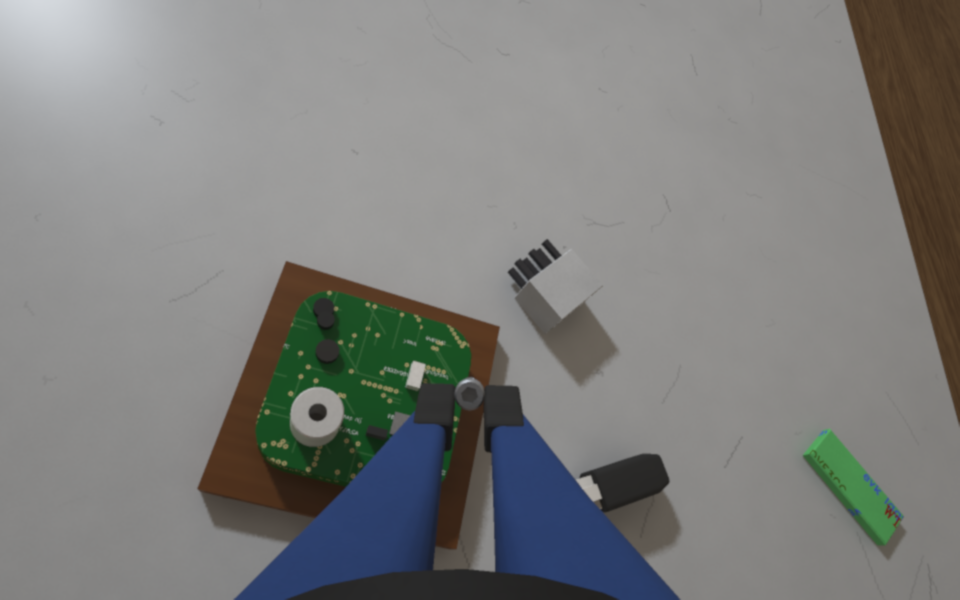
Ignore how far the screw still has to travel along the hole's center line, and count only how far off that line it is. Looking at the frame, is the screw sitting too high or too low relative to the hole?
Too high
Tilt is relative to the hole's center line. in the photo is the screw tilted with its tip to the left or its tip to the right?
right
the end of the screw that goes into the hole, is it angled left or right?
right
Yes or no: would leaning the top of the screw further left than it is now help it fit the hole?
no
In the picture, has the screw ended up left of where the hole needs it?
No
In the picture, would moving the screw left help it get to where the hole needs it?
Yes
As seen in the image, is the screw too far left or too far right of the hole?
Too far right
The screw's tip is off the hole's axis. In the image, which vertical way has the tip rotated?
Up
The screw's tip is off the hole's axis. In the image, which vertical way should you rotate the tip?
Down
